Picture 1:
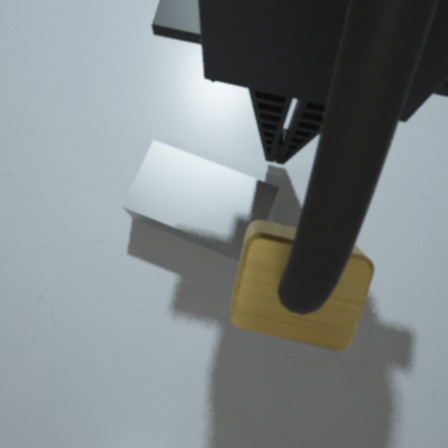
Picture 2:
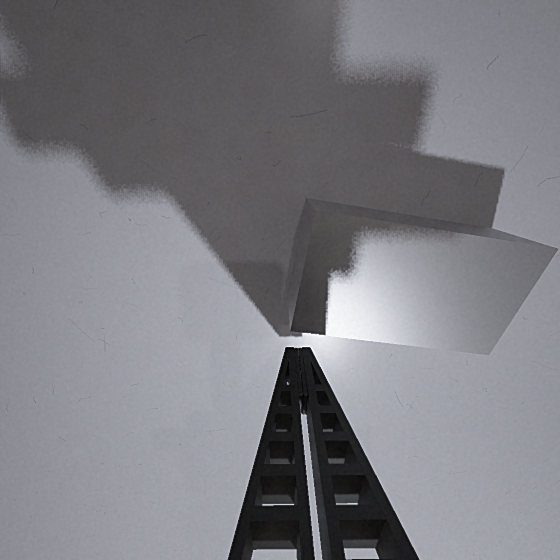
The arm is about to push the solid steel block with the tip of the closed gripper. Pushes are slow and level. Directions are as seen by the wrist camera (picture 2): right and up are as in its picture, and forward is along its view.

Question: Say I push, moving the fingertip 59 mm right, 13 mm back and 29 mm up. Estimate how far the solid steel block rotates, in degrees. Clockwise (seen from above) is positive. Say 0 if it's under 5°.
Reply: -20

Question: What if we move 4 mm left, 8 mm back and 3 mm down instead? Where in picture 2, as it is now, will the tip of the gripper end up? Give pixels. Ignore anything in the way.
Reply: (290, 369)

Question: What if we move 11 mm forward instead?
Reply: (296, 350)
